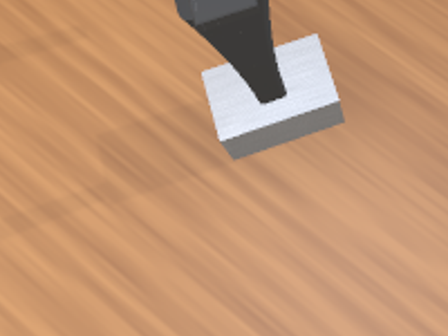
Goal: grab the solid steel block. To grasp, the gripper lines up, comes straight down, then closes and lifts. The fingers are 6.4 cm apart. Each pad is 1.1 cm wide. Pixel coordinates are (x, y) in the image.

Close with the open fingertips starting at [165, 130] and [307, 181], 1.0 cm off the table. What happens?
It slips out as the fingers close.
